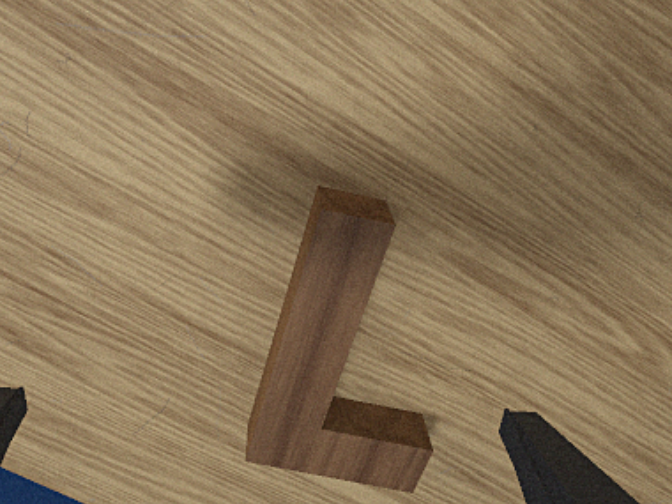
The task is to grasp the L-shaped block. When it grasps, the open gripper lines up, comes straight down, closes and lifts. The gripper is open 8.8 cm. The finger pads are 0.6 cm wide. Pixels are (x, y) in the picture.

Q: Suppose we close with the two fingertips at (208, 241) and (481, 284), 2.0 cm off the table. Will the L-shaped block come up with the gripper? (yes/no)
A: no
